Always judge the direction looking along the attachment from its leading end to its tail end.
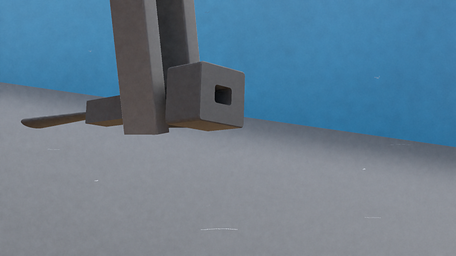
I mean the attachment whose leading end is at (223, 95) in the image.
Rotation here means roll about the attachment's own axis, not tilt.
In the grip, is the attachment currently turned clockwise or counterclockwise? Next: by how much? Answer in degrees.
Clockwise, 15°
